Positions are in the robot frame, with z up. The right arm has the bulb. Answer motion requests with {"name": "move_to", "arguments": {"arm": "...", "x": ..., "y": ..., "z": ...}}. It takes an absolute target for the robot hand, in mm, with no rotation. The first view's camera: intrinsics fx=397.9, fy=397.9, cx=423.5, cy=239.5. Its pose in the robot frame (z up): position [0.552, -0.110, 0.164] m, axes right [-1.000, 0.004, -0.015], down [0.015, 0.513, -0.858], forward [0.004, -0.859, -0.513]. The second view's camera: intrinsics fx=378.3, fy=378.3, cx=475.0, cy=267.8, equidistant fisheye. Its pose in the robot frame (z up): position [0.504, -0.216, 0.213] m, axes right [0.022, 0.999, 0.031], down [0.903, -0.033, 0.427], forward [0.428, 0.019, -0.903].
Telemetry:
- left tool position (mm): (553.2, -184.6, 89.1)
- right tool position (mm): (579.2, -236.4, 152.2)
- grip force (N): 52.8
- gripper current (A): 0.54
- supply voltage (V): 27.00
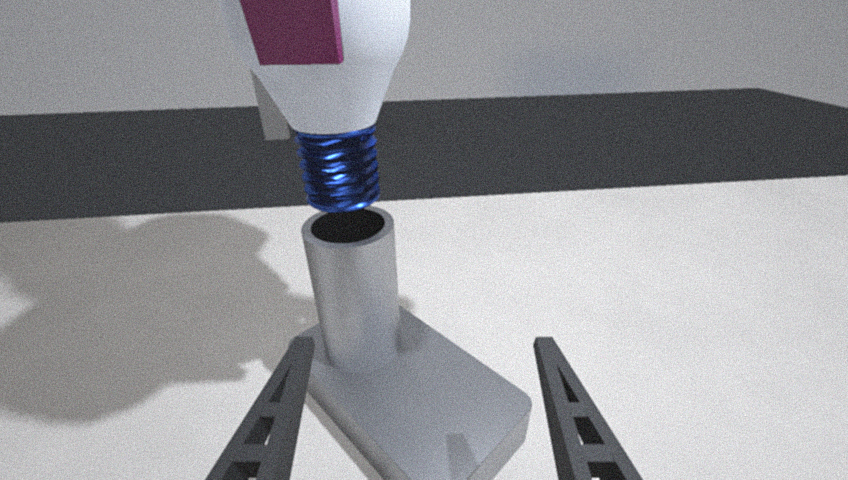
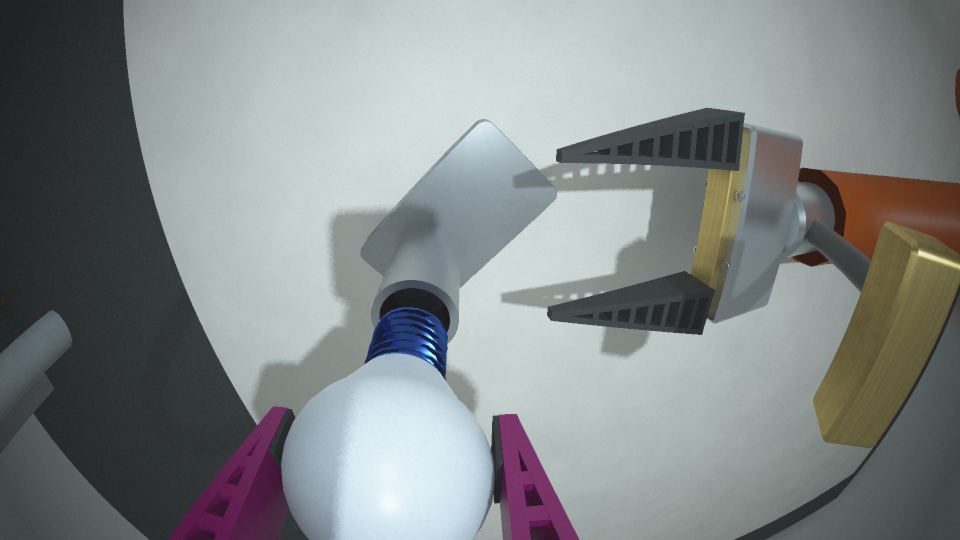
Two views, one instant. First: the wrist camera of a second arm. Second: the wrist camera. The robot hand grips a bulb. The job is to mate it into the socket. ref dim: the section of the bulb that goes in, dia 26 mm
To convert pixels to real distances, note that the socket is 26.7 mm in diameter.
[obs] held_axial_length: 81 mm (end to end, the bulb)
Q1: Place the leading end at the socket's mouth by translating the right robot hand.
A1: {"name": "move_to", "arguments": {"arm": "right", "x": 578.9, "y": -236.4, "z": 141.6}}
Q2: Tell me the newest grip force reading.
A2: 52.8 N
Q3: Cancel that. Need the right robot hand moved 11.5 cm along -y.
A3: {"name": "move_to", "arguments": {"arm": "right", "x": 579.2, "y": -351.4, "z": 152.2}}
